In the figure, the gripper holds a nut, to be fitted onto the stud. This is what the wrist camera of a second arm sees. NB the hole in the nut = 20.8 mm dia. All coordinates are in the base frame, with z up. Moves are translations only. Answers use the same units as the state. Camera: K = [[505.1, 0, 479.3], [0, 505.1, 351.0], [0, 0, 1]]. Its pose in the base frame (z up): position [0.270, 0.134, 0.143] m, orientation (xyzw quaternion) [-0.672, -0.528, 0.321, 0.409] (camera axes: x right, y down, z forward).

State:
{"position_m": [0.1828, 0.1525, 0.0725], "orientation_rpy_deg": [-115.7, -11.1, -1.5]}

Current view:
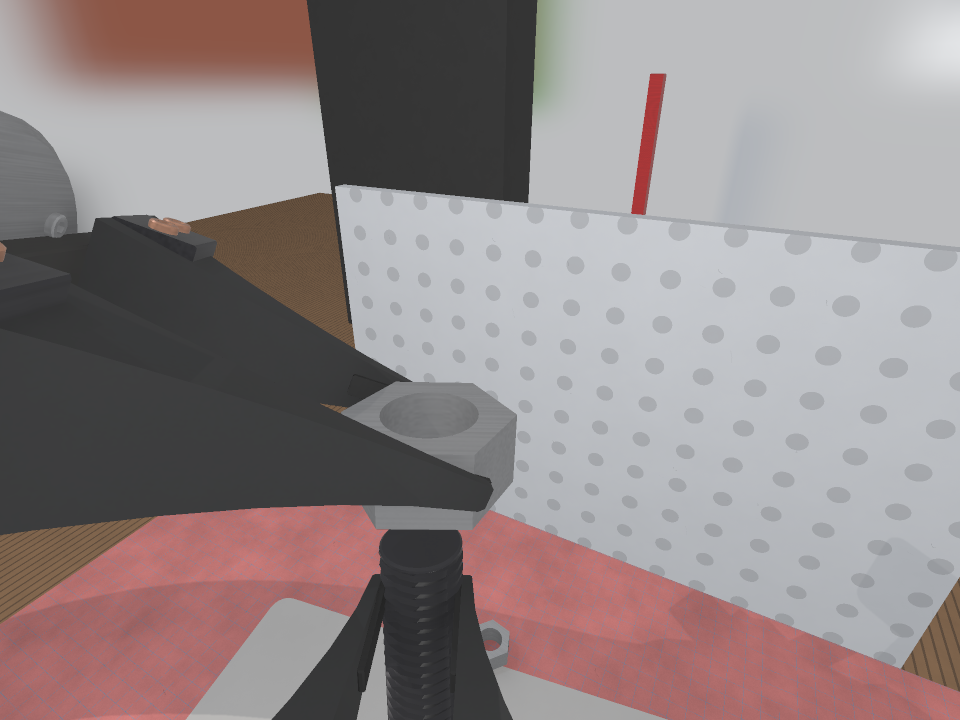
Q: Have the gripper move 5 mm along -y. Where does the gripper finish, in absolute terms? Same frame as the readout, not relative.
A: [0.1828, 0.1475, 0.0725]
